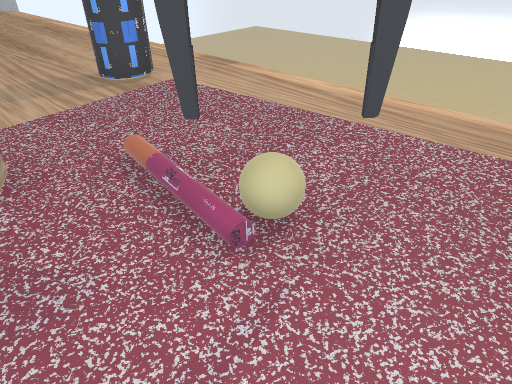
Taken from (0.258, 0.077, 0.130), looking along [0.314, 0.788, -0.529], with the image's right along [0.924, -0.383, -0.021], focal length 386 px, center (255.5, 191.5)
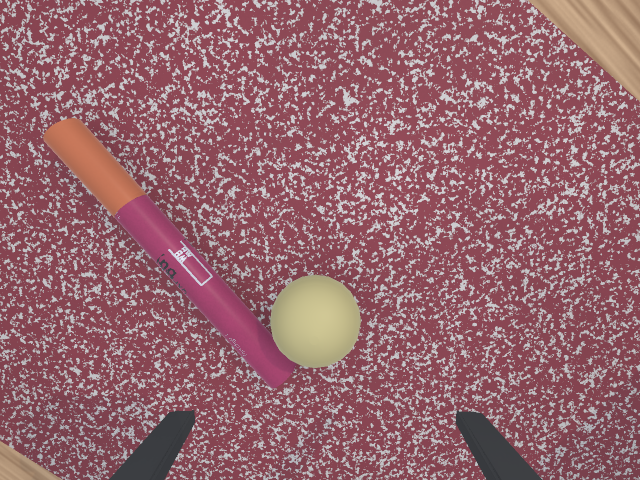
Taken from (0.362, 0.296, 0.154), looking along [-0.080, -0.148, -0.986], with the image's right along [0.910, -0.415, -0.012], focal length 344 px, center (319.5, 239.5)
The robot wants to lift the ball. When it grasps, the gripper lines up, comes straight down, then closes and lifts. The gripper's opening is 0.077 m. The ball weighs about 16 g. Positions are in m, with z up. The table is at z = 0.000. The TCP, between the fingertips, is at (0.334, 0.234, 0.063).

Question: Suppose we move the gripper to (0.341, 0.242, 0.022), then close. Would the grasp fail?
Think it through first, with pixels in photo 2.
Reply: Open fingertips: (239, 323) and (427, 323)
Their height above the table: 0.022 m
Way in: clear.
The fingers overlap it by 0.016 m from their tips.
Width at the pads: 0.036 m
Once gripped, the pads press on it about 10° from head-on.
Weight: about 16 g
Center of mass: (315, 320), 0.002 m horizontally from the middle of where it's gripped
The pads can hold that.
Answer: No

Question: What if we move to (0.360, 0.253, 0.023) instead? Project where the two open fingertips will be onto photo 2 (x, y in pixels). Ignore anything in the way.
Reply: (267, 283) and (462, 282)

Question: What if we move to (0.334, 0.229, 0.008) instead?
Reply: (244, 343) and (413, 343)
